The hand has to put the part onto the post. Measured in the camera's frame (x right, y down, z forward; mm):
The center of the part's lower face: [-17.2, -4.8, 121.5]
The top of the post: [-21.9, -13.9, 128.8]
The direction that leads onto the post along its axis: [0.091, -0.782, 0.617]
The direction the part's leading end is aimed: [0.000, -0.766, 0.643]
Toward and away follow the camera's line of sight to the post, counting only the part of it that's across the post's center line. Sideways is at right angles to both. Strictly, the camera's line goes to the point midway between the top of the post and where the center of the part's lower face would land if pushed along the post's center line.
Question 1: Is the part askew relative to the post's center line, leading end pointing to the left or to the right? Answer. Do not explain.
Left

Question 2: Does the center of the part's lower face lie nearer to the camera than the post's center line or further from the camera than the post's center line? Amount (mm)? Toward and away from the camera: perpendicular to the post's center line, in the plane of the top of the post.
Nearer, 2 mm

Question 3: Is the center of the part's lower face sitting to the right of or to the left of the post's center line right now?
Right

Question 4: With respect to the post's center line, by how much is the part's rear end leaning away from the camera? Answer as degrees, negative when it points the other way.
-3.2
